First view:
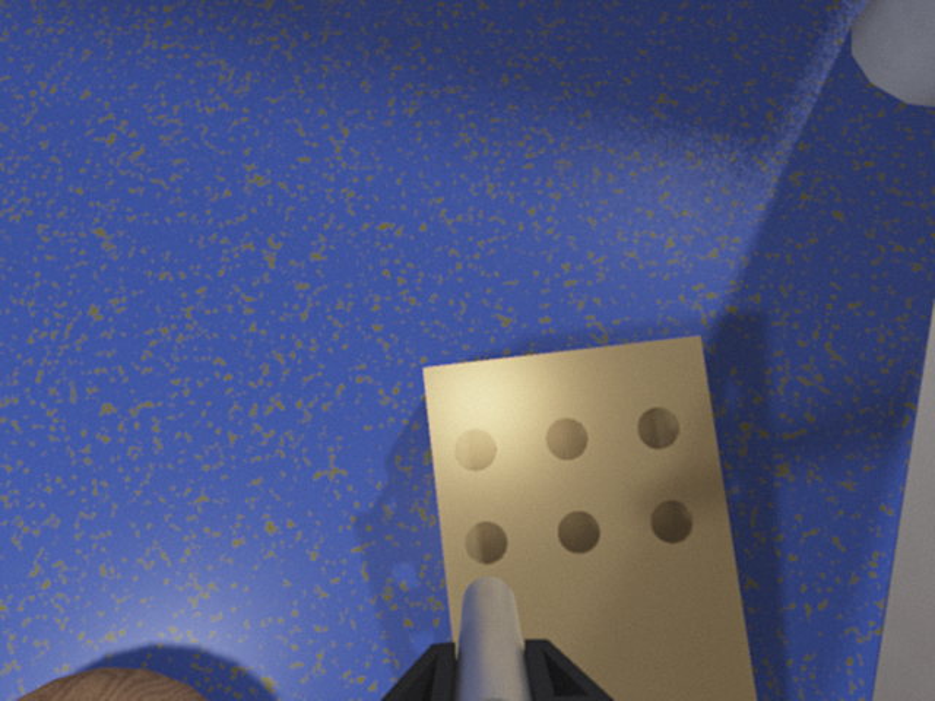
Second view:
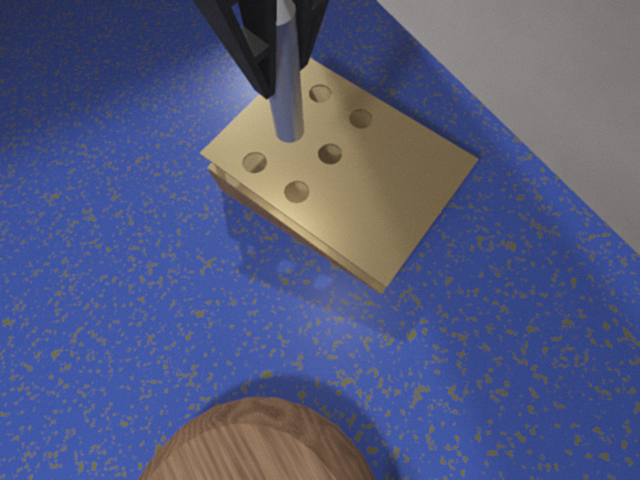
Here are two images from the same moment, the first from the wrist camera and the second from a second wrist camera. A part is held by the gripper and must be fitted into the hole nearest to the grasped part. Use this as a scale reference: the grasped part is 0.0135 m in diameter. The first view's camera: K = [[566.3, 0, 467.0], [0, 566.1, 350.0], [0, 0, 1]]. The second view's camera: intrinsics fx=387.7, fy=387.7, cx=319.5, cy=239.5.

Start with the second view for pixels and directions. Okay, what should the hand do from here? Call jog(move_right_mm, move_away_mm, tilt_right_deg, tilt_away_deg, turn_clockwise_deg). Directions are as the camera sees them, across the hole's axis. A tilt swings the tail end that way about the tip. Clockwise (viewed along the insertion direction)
jog(-0.1, 0.2, 1, -1, 0)
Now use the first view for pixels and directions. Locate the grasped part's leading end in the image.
(488, 604)
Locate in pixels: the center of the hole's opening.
(486, 543)
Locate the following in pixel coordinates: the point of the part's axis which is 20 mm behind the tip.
(490, 635)
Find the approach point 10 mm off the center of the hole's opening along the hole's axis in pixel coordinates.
(486, 550)
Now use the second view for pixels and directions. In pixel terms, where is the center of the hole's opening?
(296, 191)
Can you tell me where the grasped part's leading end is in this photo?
(289, 130)
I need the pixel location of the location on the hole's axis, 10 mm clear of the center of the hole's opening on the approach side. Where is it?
(295, 183)
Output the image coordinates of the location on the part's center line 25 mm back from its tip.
(284, 91)
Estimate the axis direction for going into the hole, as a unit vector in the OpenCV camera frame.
[0.00, 0.34, 0.94]
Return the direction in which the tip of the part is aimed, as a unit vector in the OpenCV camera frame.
[0.01, 0.35, 0.94]
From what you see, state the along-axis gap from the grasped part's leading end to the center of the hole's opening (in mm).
61.0
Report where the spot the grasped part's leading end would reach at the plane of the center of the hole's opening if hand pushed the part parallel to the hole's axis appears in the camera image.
(297, 192)
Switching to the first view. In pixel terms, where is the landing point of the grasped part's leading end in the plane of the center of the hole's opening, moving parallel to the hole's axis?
(486, 543)
